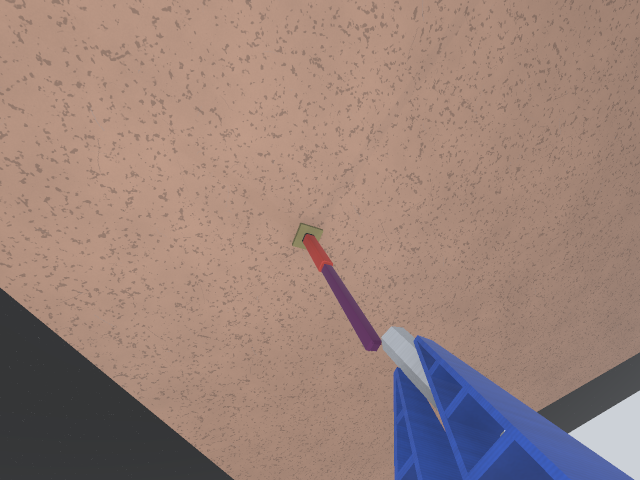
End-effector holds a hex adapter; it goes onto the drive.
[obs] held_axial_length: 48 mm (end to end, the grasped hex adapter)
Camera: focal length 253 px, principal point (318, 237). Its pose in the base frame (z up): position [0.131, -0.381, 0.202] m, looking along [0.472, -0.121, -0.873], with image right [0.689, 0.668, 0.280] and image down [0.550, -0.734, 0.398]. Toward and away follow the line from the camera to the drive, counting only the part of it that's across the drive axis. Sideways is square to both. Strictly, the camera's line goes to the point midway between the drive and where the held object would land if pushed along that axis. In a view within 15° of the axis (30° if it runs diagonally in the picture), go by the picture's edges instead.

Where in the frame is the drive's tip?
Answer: (375, 347)
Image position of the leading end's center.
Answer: (392, 337)
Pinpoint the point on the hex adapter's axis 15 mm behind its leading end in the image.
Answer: (415, 360)
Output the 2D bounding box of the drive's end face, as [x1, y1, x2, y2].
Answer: [368, 342, 382, 352]
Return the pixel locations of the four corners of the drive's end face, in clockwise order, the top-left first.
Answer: (373, 342), (382, 343), (377, 352), (368, 351)
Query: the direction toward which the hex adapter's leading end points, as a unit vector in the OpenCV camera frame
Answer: [-0.34, -0.24, 0.91]
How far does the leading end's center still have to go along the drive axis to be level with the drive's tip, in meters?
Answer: 0.0011 m
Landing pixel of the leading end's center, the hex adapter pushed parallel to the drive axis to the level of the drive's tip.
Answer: (391, 336)
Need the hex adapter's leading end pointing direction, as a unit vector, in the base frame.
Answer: [0.06, -0.16, -0.99]
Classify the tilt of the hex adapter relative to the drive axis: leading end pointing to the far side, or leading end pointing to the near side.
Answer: Far side
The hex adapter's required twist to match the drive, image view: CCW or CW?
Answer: CCW
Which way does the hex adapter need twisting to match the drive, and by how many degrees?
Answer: Counterclockwise, 27.8°
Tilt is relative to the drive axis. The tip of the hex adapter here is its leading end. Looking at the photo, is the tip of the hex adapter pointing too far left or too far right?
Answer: It's pointing too far left.
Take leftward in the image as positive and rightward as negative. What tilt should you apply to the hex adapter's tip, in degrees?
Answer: -7.9°
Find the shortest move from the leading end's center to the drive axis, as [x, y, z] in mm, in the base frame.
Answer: [-2.1, -8.8, 0.0]
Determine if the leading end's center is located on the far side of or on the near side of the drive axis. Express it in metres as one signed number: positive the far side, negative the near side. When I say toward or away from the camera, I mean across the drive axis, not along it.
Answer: -0.0004
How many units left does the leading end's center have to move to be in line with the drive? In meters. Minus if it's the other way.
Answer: 0.0090
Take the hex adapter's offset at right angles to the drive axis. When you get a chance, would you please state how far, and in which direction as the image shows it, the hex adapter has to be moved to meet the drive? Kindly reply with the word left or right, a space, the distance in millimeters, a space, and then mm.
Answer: left 9.0 mm
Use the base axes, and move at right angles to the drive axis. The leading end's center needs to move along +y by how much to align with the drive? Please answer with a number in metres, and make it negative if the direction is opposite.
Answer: -0.0088
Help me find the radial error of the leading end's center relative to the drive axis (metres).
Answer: 0.0090 m
